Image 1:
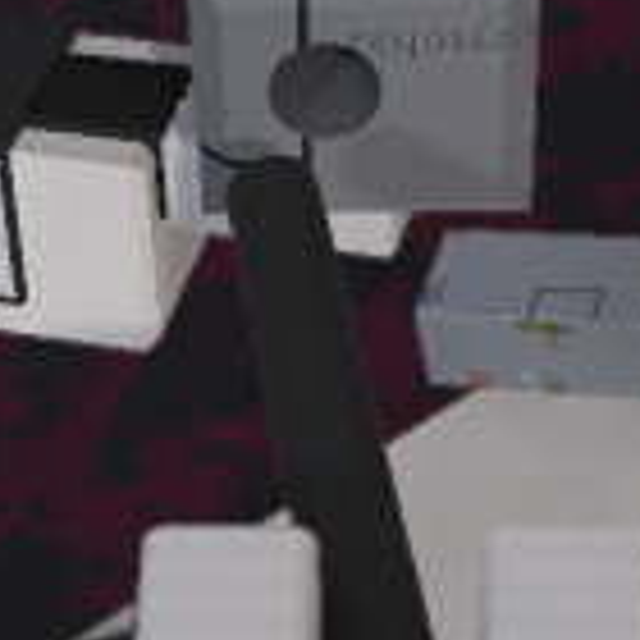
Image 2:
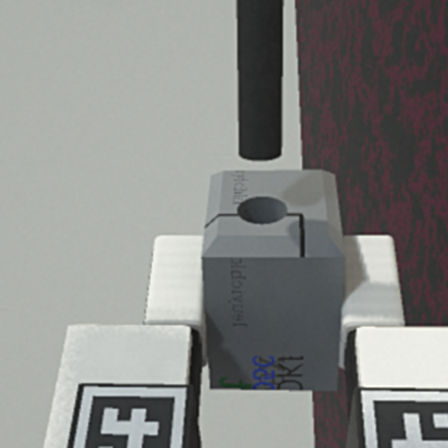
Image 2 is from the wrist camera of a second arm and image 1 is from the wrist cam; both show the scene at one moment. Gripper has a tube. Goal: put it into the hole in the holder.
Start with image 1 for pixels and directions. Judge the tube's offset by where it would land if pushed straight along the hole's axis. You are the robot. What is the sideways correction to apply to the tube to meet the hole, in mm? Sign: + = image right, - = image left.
+3.3 mm
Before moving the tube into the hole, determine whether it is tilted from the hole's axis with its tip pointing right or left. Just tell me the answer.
Left
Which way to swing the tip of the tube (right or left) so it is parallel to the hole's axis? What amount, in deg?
Right, 10°
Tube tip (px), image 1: (272, 193)
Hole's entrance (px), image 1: (324, 91)
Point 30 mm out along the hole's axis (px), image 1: (315, 363)
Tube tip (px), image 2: (260, 153)
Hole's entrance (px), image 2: (262, 210)
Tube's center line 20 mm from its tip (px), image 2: (260, 18)
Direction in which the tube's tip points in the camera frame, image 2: [0.03, 0.91, 0.42]
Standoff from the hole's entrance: 12.3 mm
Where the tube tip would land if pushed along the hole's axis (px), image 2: (261, 221)
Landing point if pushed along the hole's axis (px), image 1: (278, 91)
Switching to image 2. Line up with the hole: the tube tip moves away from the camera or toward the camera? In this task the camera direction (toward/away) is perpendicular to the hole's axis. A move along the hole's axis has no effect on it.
Away
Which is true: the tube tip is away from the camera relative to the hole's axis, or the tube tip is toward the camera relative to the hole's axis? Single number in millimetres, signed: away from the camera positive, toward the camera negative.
-3.3
